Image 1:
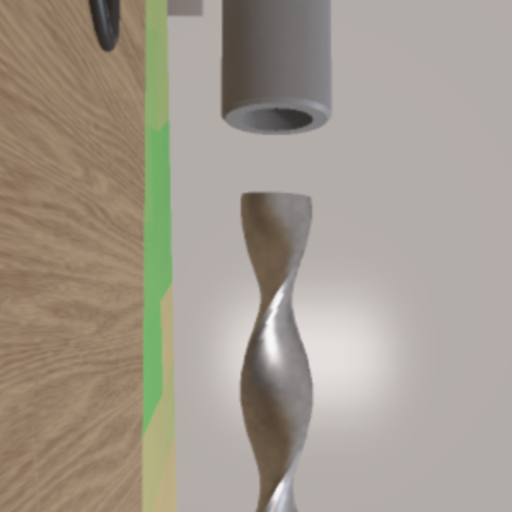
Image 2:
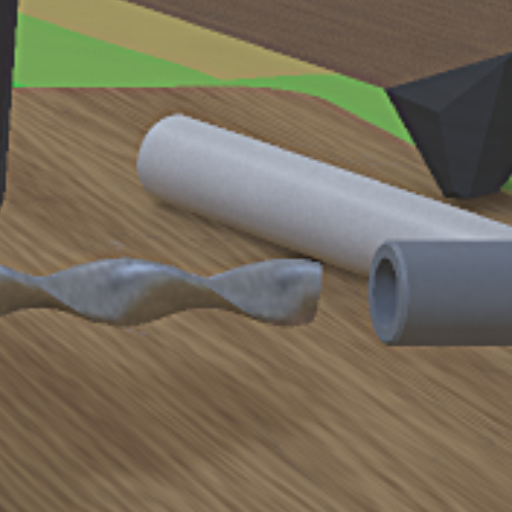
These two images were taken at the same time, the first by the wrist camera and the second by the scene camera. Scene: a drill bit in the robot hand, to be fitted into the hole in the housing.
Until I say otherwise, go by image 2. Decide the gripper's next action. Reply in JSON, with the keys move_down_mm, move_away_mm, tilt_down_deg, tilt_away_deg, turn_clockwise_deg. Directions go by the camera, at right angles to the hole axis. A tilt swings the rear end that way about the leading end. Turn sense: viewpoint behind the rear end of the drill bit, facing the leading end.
{"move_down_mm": 0.0, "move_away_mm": 0.0, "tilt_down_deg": 0, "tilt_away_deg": 0, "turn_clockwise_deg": 0}
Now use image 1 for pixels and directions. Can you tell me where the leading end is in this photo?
(276, 195)
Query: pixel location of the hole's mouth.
(276, 119)
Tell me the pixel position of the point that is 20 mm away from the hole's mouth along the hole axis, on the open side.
(276, 341)
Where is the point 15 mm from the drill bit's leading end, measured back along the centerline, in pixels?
(276, 364)
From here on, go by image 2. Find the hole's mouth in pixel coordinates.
(385, 292)
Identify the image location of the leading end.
(314, 292)
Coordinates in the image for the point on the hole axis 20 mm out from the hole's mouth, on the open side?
(182, 292)
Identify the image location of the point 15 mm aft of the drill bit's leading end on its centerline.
(161, 292)
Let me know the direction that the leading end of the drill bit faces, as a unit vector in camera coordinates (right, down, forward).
[0.96, 0.01, 0.26]
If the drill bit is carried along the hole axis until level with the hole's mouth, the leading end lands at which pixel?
(385, 292)
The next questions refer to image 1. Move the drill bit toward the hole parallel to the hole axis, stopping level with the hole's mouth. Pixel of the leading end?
(276, 119)
